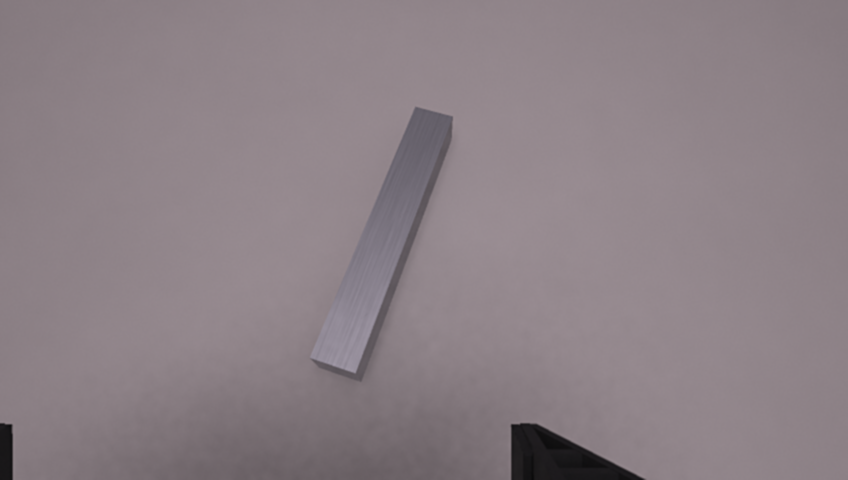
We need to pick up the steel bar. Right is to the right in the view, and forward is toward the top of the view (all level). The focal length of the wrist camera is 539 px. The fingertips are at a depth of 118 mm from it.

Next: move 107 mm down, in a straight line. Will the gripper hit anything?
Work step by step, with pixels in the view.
Path of the gripper's tip: (261, 463) to (338, 474)
Height above the table: 129 mm to 21 mm
Nothing is in the way.
Answer: No.
